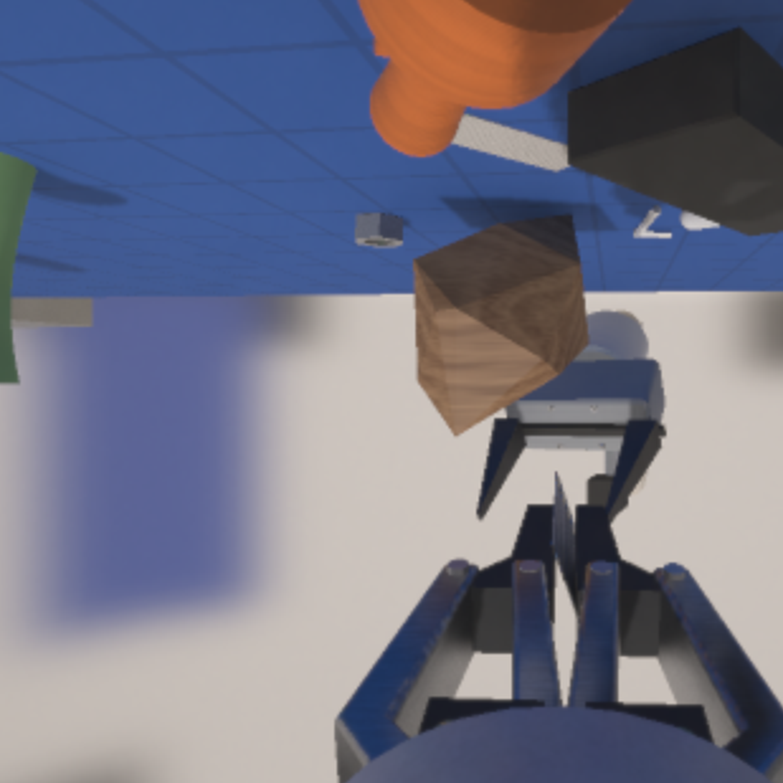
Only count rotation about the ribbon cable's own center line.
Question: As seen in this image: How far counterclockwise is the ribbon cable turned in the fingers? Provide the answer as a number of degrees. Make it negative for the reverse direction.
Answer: +18
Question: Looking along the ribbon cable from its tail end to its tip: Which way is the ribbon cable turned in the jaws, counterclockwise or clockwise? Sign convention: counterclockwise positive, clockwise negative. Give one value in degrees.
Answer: +18
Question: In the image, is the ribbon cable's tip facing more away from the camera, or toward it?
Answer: Away
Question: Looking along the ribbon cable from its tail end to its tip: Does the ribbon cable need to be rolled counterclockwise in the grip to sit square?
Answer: No
